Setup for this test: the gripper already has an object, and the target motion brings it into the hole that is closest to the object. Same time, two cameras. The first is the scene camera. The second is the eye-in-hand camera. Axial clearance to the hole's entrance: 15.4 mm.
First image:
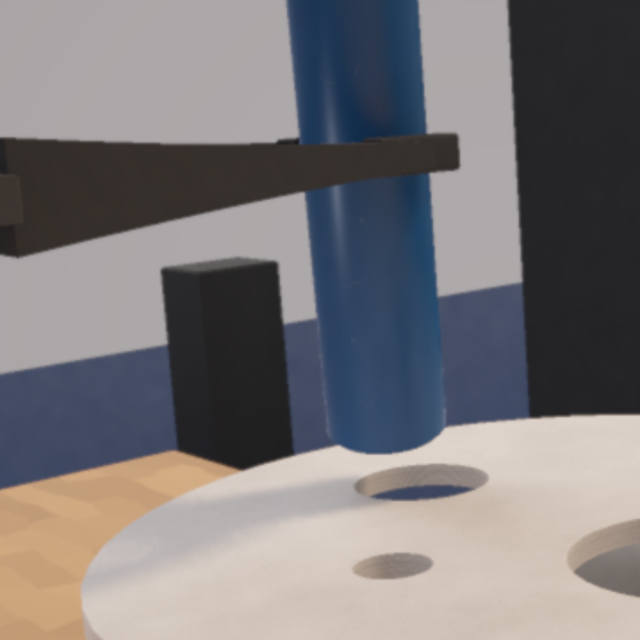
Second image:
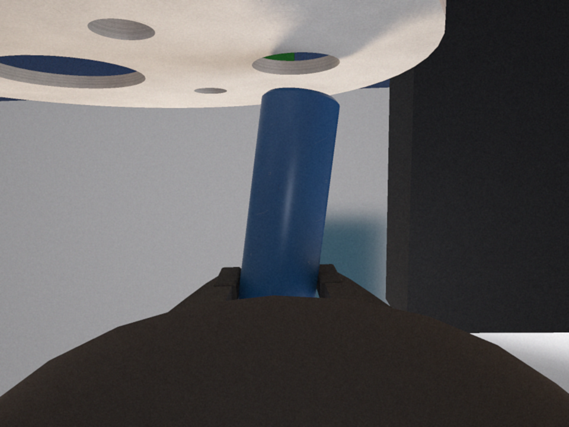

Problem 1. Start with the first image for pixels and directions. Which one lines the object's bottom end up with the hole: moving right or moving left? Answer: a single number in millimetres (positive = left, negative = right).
-8.3
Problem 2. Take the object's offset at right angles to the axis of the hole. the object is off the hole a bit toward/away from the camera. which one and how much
toward, 3.8 mm
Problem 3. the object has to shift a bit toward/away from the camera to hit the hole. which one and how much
away, 3.8 mm
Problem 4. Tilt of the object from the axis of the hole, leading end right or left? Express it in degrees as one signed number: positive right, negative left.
0.4
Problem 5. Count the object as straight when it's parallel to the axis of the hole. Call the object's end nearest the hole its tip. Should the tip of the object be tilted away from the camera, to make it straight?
No
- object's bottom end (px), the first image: (387, 432)
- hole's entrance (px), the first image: (421, 481)
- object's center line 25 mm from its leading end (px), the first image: (380, 345)
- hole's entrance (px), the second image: (295, 64)
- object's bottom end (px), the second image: (301, 99)
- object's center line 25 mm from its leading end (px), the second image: (293, 160)
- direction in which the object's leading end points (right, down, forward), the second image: [0.12, -0.99, -0.05]
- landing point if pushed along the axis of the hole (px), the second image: (300, 59)
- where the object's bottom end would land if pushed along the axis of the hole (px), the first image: (391, 487)
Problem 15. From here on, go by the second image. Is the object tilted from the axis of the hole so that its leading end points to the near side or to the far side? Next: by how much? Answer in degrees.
6.8° to the far side
